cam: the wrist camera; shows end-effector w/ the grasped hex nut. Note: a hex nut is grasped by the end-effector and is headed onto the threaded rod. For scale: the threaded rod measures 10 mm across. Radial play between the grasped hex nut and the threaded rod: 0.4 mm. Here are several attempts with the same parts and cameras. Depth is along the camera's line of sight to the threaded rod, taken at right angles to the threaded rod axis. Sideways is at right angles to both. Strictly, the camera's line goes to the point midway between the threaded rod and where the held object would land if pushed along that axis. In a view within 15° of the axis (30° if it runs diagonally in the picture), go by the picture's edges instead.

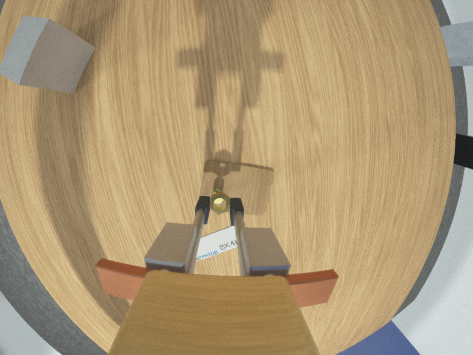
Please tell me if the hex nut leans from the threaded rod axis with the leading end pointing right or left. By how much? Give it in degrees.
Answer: Right, 4.2 degrees
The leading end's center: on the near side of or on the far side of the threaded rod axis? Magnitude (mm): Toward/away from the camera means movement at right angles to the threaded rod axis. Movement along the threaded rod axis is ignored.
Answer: Near side, 2.4 mm
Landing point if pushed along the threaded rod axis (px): [219, 196]

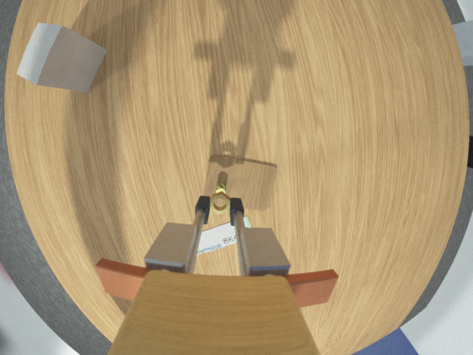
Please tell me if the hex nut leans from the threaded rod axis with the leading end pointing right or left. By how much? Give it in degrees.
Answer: Right, 1.6 degrees
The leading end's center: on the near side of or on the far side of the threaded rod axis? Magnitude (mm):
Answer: Far side, 0.3 mm
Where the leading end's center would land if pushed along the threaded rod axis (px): [220, 193]

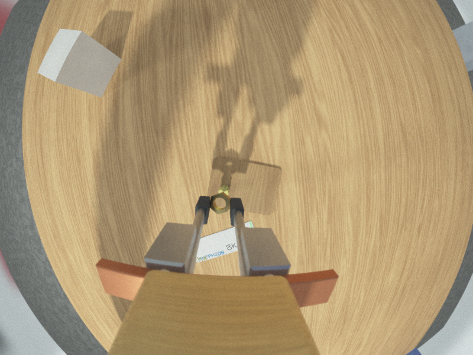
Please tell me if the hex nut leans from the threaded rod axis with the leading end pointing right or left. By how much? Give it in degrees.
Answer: Right, 5.5 degrees
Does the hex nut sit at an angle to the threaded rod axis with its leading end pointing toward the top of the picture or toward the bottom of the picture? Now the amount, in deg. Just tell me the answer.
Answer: Down, 3.9 degrees
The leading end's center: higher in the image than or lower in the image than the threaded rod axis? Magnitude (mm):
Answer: Lower, 4.1 mm
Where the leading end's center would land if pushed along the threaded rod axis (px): [223, 197]

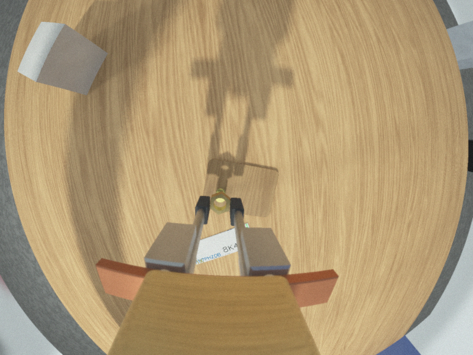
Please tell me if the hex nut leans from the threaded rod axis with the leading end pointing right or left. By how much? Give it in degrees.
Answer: 0.0 degrees
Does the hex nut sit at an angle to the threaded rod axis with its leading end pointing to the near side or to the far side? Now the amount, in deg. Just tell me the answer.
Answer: 0.0 degrees
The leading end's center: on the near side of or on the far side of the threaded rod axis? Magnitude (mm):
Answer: 0.0 mm
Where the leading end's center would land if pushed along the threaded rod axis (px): [220, 197]

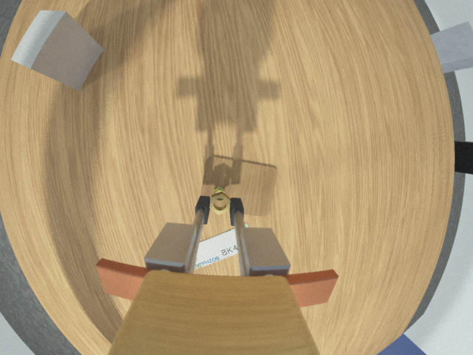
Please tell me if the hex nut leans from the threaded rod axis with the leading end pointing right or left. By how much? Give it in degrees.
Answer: Right, 4.7 degrees
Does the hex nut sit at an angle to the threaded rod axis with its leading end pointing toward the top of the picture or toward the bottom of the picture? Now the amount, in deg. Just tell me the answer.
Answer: Up, 3.5 degrees
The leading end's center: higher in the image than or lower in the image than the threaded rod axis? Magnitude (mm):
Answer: Lower, 4.2 mm
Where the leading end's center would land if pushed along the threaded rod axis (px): [219, 200]

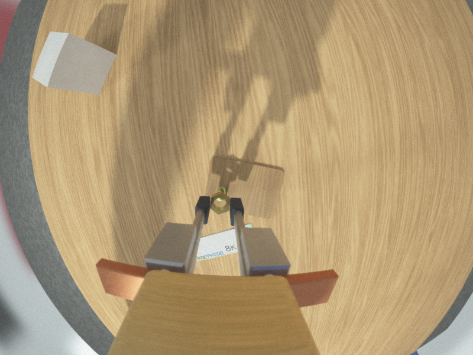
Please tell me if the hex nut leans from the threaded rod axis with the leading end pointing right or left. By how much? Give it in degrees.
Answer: Left, 7.6 degrees
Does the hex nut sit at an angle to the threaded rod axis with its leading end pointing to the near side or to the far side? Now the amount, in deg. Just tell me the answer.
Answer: Far side, 6.1 degrees
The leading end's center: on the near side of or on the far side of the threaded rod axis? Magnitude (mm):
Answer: Far side, 0.8 mm
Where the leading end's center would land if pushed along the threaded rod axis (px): [221, 198]

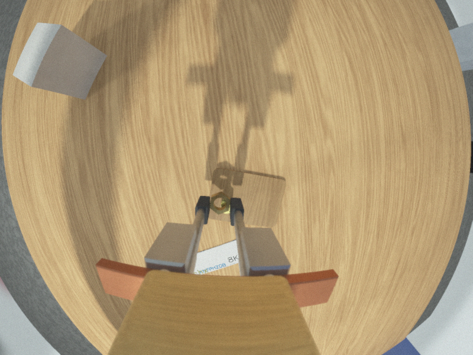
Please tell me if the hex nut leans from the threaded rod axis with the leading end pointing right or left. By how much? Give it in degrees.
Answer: Left, 2.1 degrees
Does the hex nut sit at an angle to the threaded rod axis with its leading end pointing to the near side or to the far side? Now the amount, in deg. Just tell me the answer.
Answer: Far side, 3.1 degrees
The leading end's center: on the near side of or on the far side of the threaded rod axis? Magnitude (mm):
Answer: Near side, 7.2 mm
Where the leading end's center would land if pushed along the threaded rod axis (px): [219, 200]
